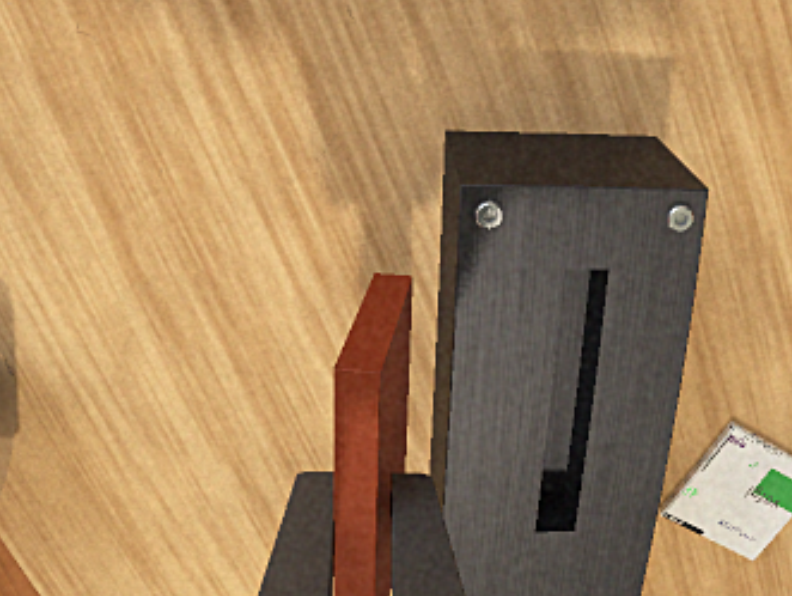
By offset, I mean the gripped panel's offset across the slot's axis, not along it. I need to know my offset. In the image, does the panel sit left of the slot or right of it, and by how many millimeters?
Left of it, 35.0 mm
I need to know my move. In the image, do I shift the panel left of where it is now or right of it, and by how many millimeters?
Right of it, 35.0 mm
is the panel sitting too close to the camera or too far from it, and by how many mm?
too close to the camera, 11.1 mm
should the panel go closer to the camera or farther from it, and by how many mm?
farther from the camera, 11.1 mm
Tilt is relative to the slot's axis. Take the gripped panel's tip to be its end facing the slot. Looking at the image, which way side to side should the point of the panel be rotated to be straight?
Left
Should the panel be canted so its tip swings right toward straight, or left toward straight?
Left
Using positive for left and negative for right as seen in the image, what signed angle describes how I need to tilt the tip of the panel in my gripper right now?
9°
